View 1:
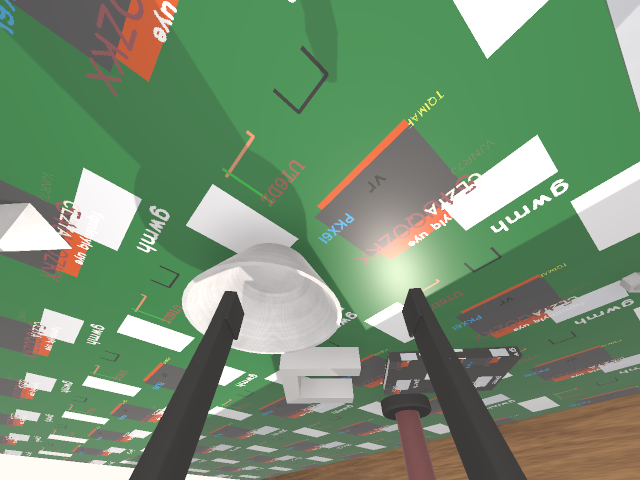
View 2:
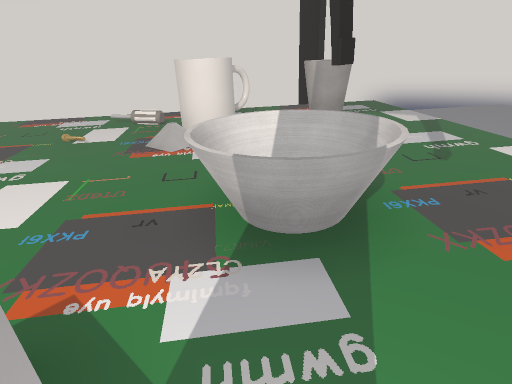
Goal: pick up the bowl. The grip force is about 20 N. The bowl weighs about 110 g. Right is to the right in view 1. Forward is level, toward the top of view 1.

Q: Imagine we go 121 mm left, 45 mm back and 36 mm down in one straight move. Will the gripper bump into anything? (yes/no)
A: no
